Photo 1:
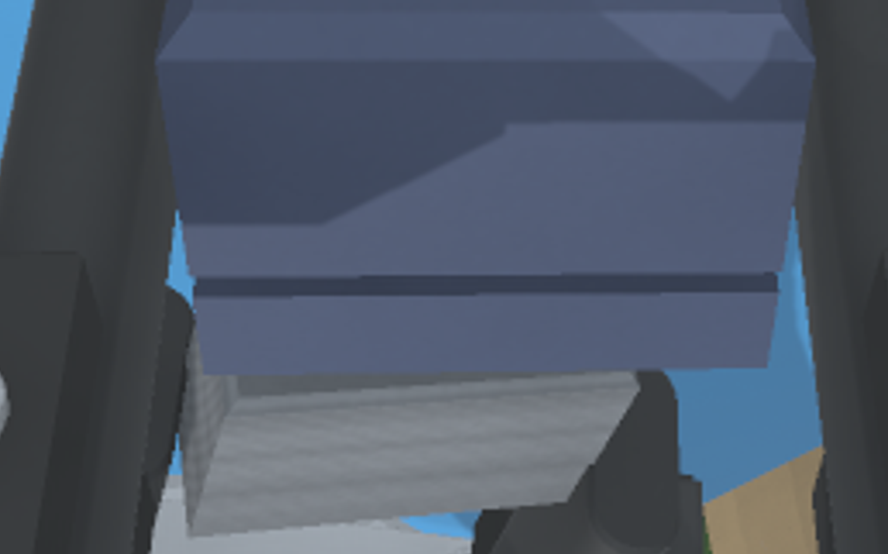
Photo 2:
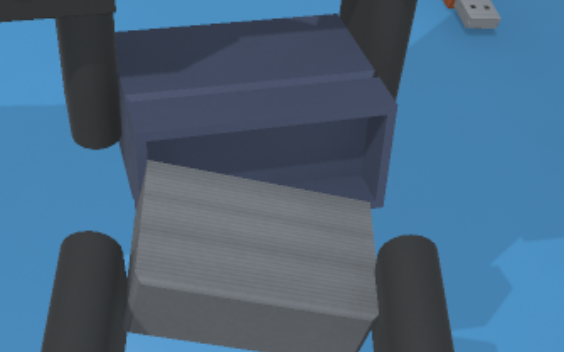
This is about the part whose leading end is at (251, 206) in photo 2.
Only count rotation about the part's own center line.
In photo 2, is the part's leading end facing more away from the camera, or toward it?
away

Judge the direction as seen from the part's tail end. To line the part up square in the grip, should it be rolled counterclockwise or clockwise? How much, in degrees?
counterclockwise, 14°
